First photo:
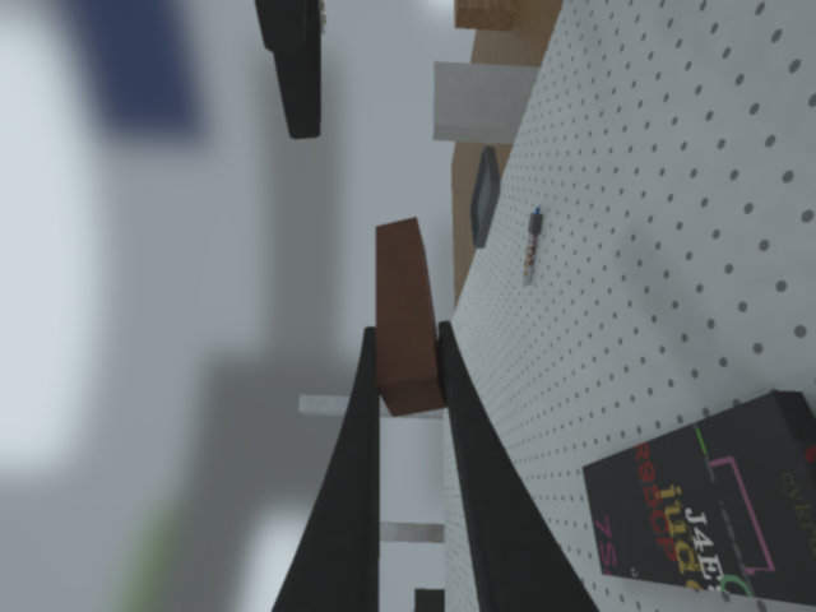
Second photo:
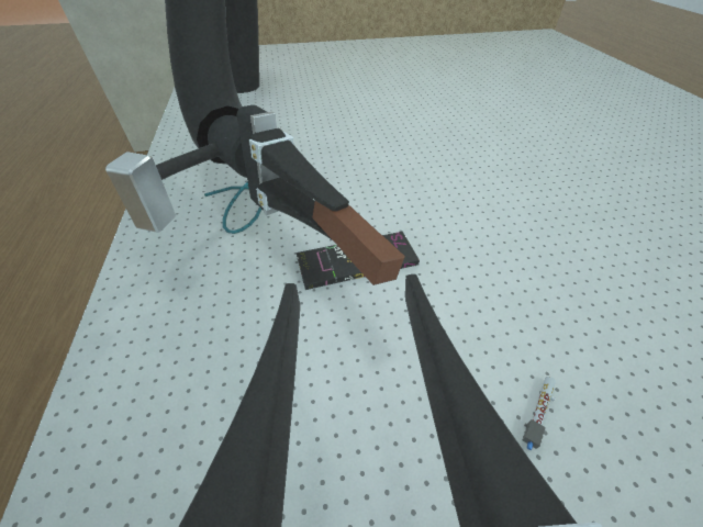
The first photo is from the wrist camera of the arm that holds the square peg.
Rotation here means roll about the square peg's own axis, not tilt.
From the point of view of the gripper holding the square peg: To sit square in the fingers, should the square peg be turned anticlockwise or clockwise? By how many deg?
10 degrees clockwise

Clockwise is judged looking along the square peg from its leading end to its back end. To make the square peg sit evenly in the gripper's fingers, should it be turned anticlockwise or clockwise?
anticlockwise

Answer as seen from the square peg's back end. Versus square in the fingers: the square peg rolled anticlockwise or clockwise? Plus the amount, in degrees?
10 degrees anticlockwise
